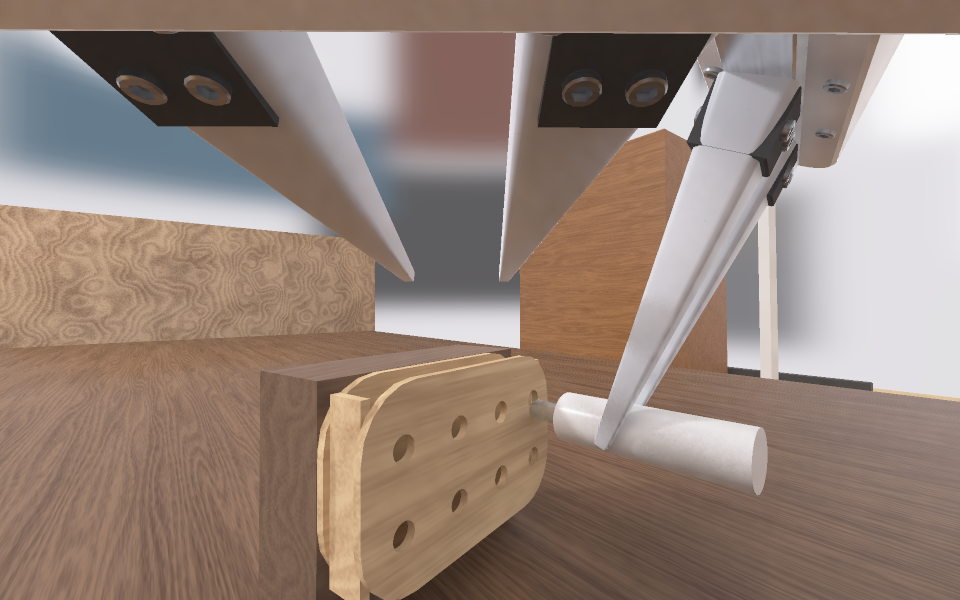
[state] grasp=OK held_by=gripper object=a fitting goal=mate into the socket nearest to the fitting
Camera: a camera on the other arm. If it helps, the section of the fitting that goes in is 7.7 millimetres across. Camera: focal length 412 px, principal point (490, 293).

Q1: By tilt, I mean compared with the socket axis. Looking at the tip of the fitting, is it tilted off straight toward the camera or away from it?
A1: Away
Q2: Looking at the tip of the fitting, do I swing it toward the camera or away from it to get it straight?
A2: Toward
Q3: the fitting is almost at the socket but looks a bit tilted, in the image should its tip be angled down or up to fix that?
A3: its tip should be angled down.
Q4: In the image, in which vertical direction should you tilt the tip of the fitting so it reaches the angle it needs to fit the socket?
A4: Down
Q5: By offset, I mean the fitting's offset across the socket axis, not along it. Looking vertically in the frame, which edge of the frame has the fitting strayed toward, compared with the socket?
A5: The bottom edge
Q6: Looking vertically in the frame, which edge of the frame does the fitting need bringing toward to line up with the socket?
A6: The top edge
